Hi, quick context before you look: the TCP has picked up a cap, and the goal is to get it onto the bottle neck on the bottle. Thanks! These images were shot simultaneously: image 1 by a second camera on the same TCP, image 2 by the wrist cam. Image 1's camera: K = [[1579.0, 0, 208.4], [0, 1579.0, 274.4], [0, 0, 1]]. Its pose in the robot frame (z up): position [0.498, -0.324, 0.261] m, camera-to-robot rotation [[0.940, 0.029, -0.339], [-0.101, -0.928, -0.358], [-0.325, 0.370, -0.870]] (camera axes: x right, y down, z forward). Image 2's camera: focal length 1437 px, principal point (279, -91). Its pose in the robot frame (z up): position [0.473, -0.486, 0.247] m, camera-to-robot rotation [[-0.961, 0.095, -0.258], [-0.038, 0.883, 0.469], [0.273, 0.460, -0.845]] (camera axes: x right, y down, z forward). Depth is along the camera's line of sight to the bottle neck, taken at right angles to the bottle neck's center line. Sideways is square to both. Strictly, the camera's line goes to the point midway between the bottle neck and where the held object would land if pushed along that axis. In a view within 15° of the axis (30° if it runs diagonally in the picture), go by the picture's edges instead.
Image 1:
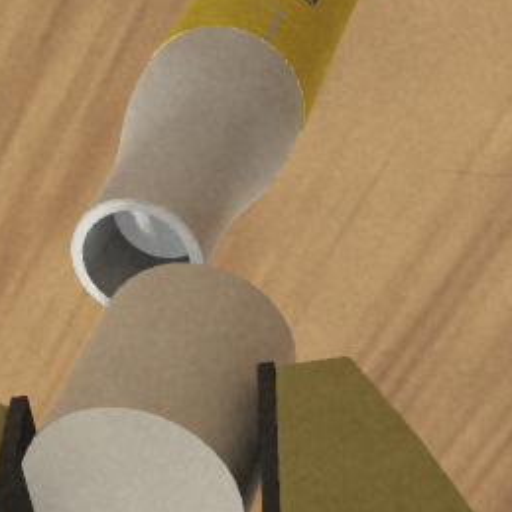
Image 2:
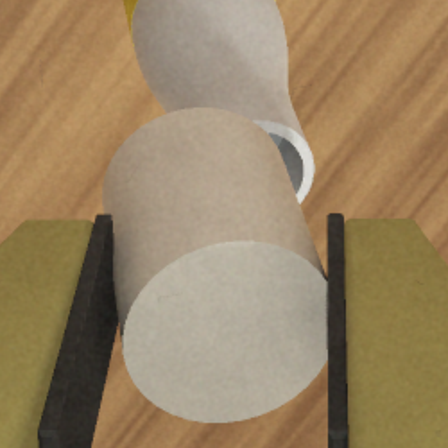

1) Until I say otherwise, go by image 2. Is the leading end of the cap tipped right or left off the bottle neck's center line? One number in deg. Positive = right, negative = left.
0
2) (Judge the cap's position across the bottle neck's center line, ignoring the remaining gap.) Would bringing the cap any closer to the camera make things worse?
Yes
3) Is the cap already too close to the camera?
Yes
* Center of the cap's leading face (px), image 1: (197, 349)
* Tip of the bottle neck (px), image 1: (135, 260)
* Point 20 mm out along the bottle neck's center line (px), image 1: (79, 363)
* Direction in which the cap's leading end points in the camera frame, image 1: [0.22, -0.49, 0.84]
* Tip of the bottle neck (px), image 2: (254, 176)
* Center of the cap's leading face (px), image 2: (194, 188)
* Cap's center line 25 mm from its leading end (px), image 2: (231, 332)
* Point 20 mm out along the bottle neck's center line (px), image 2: (287, 277)
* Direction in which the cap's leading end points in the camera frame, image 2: [-0.19, -0.35, 0.92]
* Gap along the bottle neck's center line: 0.0094 m
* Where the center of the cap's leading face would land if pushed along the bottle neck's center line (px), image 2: (183, 144)
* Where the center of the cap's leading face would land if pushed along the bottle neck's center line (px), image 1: (218, 301)
